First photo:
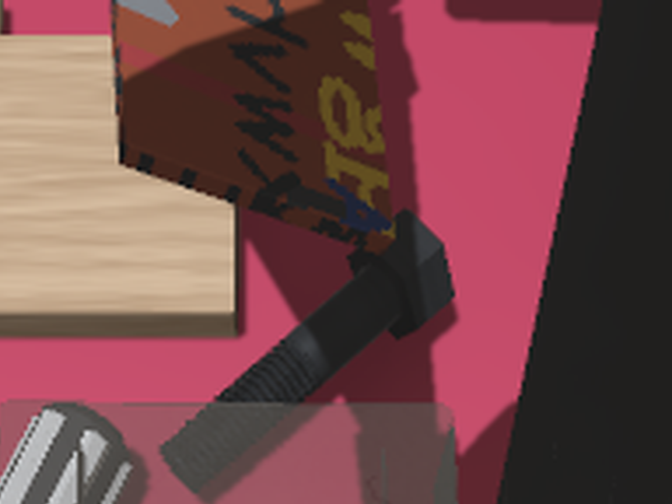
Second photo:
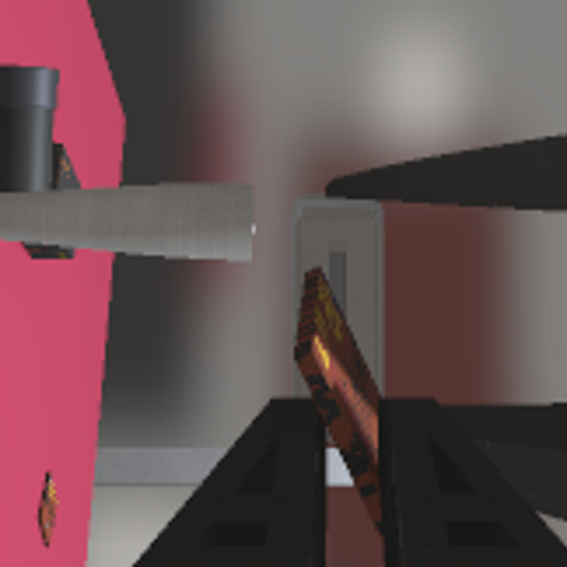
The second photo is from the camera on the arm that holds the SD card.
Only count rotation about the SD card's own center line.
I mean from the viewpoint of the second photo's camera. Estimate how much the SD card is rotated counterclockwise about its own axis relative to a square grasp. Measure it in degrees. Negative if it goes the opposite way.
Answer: +25
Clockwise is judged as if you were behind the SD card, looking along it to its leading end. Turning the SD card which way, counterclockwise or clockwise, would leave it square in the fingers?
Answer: Clockwise
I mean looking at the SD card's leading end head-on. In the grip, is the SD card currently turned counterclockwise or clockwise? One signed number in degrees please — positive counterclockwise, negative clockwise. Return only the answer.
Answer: -25
